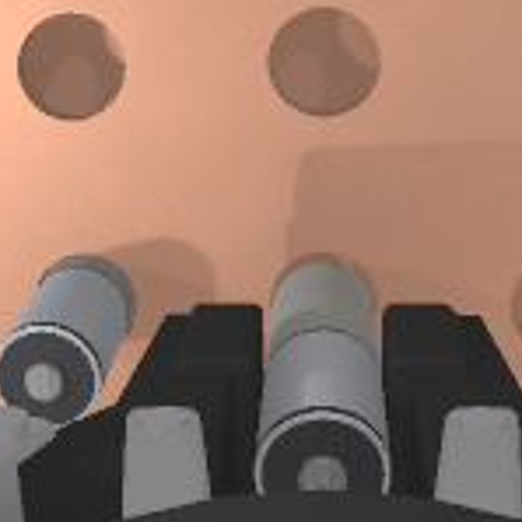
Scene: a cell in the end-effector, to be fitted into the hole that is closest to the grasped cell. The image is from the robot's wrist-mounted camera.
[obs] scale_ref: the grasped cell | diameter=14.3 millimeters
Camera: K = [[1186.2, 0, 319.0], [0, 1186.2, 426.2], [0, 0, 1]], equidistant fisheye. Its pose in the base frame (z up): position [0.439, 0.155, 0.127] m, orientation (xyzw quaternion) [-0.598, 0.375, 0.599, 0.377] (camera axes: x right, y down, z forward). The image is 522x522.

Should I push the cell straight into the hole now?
Yes. It's lined up and straight, so guide it straight in.
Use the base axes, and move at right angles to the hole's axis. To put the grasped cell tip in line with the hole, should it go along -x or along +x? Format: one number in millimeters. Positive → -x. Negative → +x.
0.3
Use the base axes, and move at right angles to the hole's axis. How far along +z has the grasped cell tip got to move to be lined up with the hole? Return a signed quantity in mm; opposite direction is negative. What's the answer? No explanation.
-0.1
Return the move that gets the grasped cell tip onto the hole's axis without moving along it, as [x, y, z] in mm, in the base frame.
[-0.3, 0.0, -0.1]
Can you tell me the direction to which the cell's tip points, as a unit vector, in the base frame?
[0.00, 1.00, 0.00]
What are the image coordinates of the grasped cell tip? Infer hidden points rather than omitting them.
(322, 309)
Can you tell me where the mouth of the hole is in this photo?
(323, 302)
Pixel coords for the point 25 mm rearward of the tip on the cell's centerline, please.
(322, 379)
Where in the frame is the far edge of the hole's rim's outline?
(323, 351)
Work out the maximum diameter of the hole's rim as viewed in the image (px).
106
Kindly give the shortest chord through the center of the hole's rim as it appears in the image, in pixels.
99
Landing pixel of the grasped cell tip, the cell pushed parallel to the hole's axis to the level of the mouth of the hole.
(322, 300)
